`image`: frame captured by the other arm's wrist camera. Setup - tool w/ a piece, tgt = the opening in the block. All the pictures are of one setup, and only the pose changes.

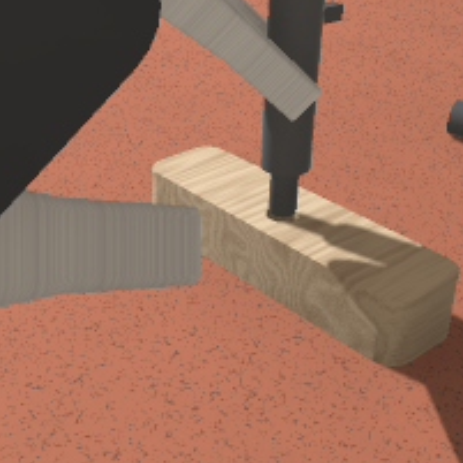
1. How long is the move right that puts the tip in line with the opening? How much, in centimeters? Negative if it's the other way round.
0.0
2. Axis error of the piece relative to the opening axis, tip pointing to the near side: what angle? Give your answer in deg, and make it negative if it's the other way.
2
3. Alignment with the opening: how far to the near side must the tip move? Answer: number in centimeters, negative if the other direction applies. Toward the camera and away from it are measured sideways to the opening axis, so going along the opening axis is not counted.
0.0
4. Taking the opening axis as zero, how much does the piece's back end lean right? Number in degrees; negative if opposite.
1
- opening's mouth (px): [282, 214]
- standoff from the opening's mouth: 0.1 cm

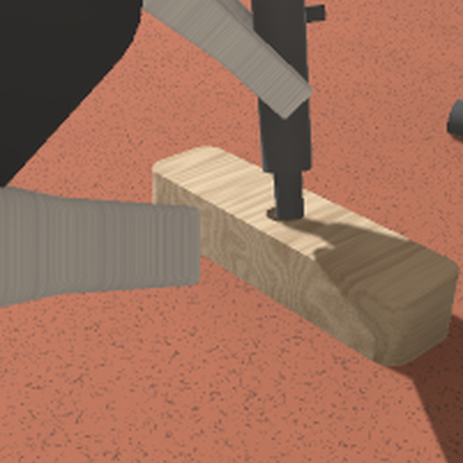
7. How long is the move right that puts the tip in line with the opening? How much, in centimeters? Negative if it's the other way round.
-0.2
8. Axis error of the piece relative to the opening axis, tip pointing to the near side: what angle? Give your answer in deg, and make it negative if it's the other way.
14
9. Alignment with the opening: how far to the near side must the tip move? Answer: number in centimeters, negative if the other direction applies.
-0.3
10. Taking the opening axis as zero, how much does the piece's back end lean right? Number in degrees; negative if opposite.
-6
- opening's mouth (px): [282, 214]
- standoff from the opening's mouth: 0.1 cm

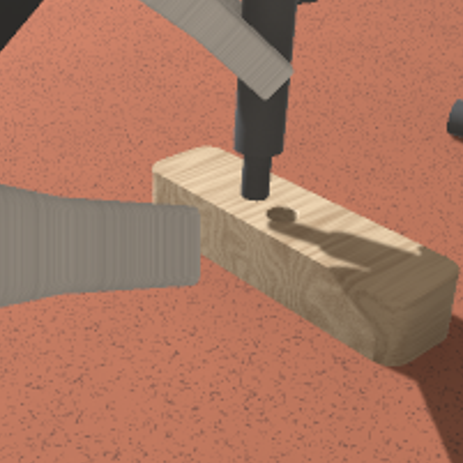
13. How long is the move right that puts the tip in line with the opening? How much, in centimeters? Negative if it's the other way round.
0.8
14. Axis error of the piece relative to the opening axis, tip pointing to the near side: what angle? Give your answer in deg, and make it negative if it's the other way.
6
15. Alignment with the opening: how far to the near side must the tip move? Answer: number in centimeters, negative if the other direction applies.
-0.2
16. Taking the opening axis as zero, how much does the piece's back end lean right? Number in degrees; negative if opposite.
2
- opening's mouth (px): [282, 214]
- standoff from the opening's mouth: 0.6 cm

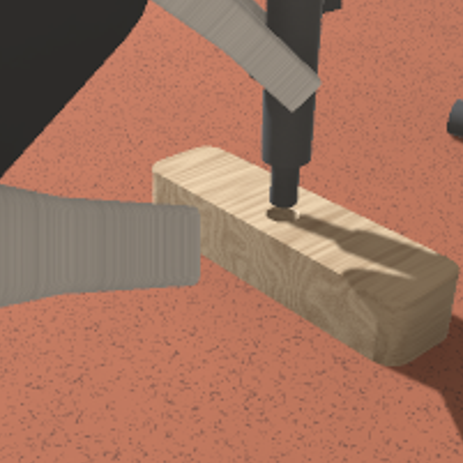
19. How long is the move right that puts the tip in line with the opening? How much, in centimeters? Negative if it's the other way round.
0.0
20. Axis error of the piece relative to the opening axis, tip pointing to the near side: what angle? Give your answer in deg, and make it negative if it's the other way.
0
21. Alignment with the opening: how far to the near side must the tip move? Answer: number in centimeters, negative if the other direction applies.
0.0
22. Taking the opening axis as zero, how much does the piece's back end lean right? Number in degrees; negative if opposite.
0
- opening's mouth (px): [282, 214]
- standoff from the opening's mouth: 0.4 cm

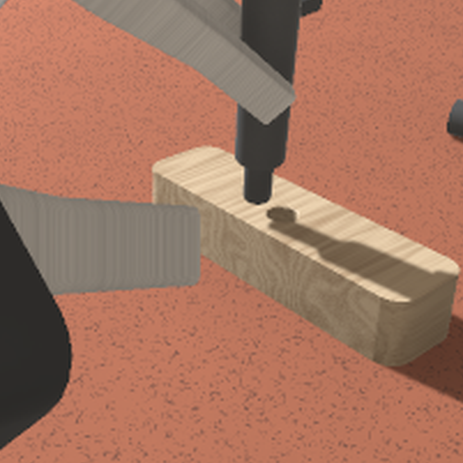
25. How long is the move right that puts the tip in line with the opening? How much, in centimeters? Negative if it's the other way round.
0.7
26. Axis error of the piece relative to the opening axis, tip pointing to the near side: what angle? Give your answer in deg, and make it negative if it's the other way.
-10
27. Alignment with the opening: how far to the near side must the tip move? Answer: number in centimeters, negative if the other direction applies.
-0.1
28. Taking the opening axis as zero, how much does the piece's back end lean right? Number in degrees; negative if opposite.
2
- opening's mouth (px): [282, 214]
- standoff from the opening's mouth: 0.6 cm

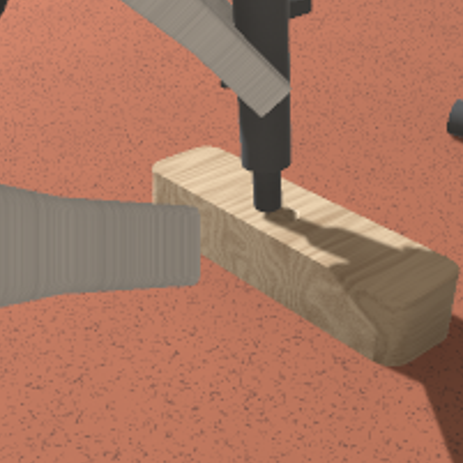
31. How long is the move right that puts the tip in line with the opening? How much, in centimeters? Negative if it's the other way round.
0.4
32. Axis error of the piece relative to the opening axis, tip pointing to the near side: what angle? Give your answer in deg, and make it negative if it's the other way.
-1
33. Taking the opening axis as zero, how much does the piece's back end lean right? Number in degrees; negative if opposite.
-4
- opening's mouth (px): [282, 214]
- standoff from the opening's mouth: 0.2 cm

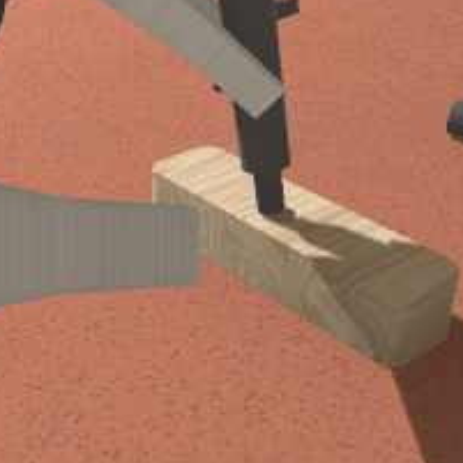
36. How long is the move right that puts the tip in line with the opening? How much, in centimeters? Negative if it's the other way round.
0.3
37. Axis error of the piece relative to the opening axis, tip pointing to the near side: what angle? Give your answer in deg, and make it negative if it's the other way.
2
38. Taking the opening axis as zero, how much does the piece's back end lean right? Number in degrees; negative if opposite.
-8
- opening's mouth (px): [282, 214]
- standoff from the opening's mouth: 0.2 cm

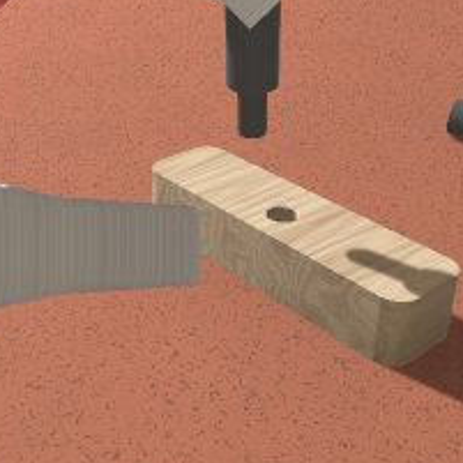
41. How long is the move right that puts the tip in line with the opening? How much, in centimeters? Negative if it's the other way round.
0.9
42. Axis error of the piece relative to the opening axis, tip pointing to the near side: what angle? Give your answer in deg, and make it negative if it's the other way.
-2
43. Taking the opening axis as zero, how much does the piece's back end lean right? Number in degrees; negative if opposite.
-1
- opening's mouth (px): [282, 214]
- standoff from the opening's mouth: 2.5 cm
